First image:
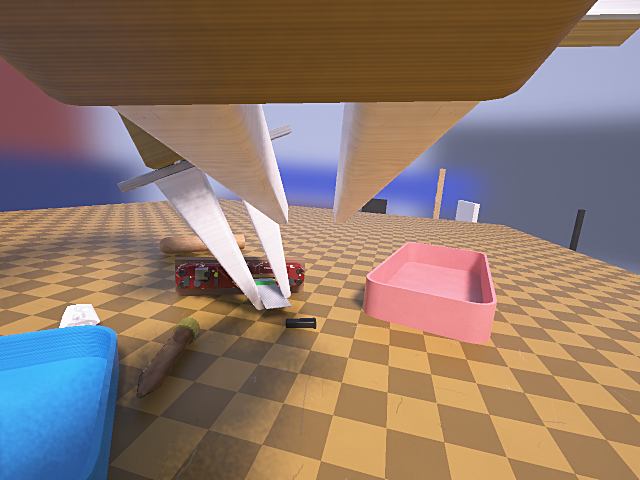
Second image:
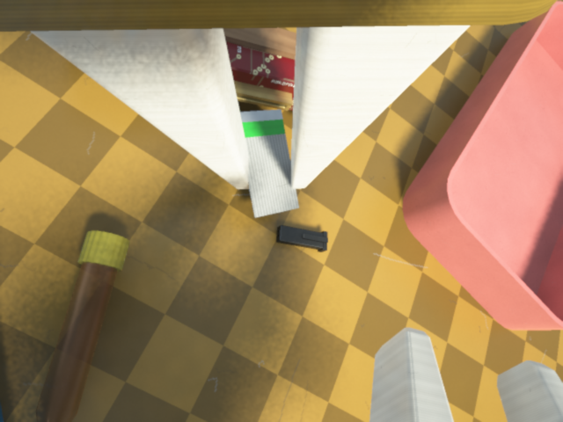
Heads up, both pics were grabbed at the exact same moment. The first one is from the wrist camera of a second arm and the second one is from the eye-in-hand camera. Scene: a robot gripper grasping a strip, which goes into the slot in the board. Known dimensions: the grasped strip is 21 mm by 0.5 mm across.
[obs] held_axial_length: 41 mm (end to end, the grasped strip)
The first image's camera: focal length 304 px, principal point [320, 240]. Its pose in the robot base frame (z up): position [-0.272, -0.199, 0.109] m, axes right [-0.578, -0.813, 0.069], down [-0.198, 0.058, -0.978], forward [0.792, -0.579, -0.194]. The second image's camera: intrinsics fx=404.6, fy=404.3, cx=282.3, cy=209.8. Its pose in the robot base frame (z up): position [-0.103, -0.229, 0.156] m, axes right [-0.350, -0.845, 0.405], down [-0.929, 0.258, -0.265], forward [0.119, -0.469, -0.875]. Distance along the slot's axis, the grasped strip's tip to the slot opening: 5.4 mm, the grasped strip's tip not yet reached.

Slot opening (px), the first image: [262, 278]
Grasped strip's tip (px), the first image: [260, 278]
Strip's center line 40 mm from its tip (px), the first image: [278, 306]
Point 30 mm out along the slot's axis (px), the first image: [265, 291]
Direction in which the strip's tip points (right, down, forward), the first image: [-0.48, -0.42, 0.76]
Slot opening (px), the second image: [260, 101]
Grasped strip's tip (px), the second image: [258, 111]
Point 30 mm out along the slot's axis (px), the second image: [261, 170]
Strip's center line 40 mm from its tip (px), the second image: [277, 210]
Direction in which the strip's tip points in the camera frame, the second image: [-0.18, -0.98, -0.05]
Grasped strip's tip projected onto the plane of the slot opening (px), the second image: [258, 98]
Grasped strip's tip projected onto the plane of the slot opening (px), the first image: [260, 276]

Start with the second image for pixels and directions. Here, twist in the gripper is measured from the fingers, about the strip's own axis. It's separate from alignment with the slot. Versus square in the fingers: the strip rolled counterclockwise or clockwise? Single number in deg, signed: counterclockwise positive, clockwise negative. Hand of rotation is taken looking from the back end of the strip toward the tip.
-32

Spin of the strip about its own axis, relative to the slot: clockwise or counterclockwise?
Clockwise

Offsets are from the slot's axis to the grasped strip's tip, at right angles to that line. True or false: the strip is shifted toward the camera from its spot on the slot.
True

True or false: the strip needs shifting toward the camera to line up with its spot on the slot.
False

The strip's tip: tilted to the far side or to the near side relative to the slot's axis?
Near side

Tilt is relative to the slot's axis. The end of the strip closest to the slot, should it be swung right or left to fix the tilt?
It should be swung right.

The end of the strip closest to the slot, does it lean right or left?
It leans left.
